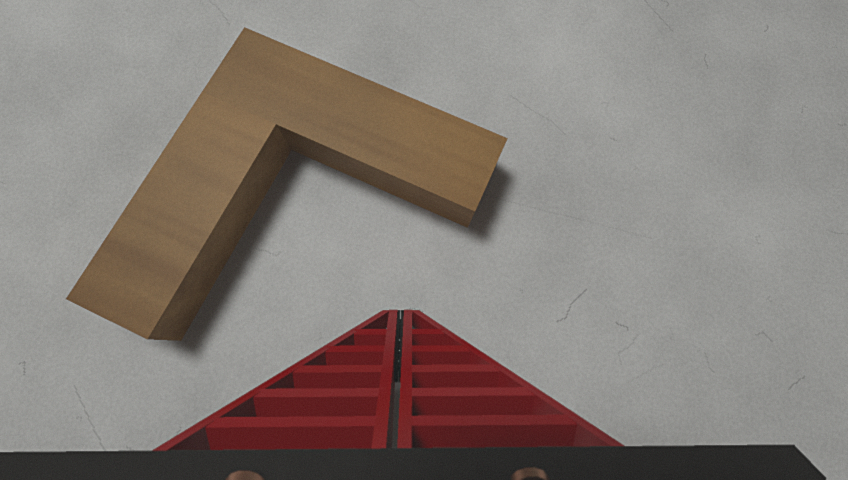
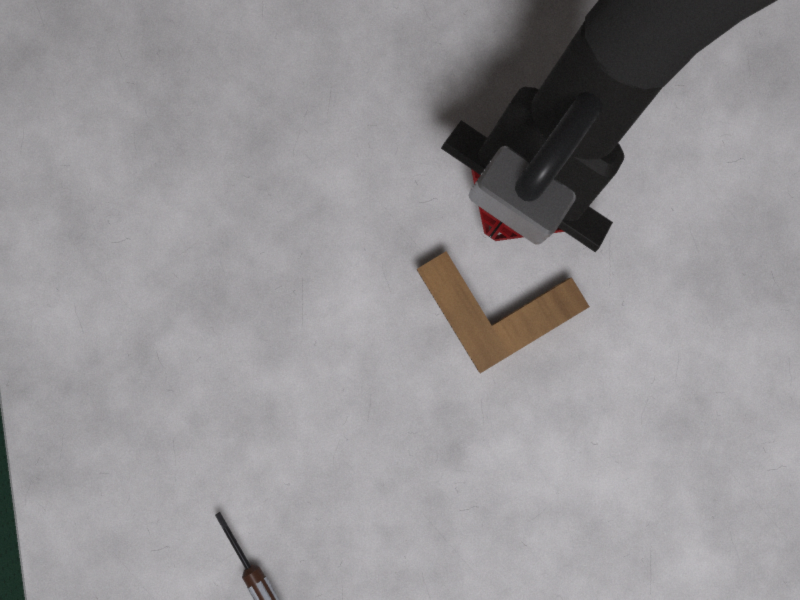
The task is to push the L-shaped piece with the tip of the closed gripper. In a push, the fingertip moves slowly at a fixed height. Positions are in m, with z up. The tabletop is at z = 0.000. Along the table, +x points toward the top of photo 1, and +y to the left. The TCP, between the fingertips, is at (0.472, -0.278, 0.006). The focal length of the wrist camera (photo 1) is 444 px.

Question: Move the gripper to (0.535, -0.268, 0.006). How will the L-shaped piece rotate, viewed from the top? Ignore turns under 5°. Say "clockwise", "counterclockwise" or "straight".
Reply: counterclockwise
